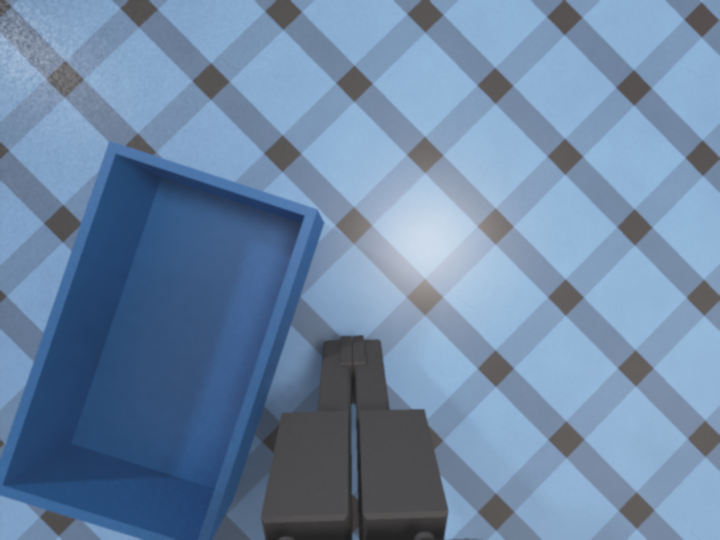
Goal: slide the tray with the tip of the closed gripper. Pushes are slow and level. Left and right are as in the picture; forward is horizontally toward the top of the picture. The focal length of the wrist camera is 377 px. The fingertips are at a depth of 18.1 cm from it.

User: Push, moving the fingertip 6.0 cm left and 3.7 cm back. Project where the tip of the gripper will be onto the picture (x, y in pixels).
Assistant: (226, 434)

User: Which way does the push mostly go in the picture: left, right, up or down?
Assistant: left

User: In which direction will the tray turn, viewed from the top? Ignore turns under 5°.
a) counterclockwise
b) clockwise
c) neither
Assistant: b
